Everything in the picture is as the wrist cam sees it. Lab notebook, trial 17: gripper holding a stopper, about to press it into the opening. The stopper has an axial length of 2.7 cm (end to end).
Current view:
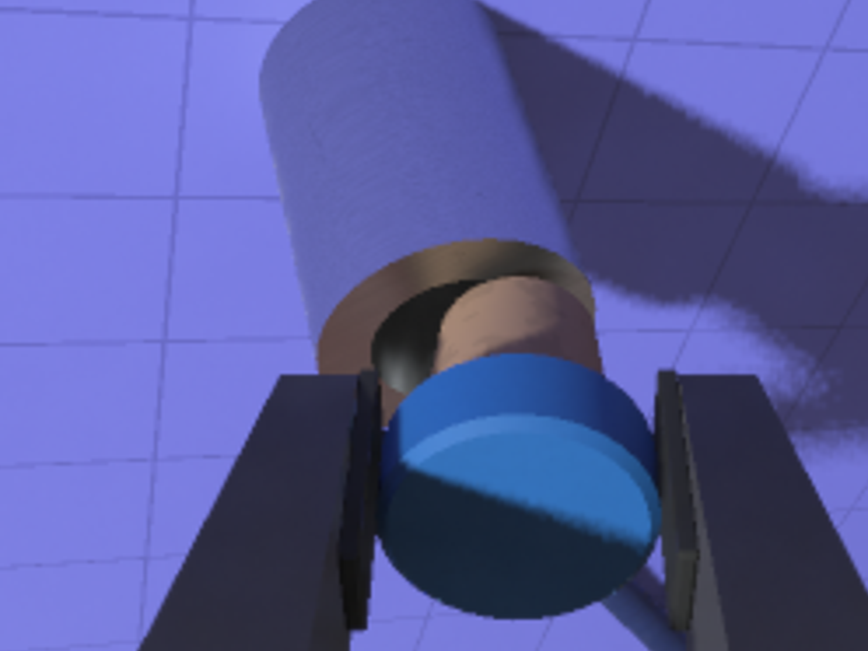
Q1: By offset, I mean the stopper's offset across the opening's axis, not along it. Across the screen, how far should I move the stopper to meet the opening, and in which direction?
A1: 5.7 mm to the left
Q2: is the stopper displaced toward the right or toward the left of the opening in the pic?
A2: toward the right
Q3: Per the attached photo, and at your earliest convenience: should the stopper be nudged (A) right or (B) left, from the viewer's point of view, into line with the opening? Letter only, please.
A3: B
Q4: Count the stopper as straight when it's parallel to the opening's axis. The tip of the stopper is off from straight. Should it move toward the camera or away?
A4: toward
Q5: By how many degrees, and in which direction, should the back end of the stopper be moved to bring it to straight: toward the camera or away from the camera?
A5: 15°, away from the camera
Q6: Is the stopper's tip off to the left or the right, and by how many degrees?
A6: The right, 11°
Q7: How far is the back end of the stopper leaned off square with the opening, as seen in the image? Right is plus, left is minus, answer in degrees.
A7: -11°
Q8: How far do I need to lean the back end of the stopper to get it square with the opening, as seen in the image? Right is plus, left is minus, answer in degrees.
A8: 11°
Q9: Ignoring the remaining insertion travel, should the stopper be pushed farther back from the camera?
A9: Yes.
